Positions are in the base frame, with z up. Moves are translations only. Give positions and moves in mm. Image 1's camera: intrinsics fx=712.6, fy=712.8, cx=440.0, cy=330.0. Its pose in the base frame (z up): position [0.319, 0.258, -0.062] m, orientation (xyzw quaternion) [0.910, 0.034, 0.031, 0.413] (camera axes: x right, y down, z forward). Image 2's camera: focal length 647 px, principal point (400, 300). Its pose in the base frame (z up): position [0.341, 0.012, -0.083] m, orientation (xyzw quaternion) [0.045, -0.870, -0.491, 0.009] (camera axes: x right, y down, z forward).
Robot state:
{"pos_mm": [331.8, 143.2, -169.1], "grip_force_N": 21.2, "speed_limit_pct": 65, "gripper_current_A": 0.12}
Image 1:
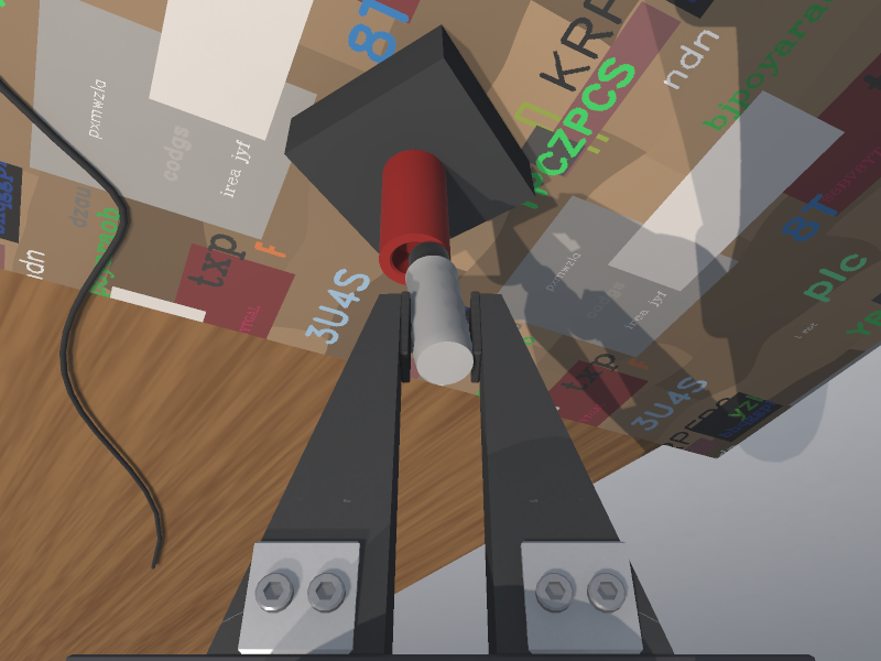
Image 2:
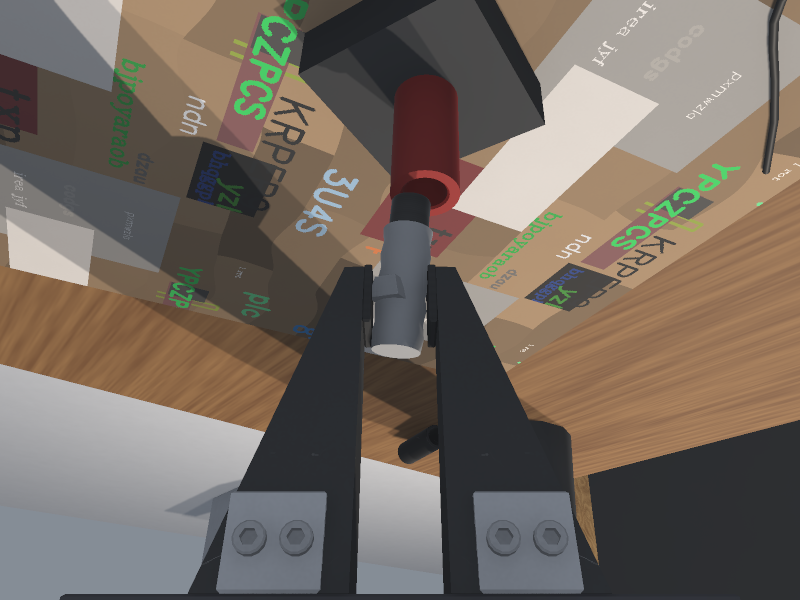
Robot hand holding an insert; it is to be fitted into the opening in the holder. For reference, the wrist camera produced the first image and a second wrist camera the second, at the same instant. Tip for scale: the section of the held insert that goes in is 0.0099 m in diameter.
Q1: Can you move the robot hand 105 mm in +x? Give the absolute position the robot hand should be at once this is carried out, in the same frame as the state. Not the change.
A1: [436.8, 143.2, -169.1]
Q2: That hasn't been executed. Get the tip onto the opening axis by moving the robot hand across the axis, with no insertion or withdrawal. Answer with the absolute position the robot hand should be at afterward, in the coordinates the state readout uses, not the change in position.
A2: [328.6, 141.2, -169.1]
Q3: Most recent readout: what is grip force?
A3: 21.2 N
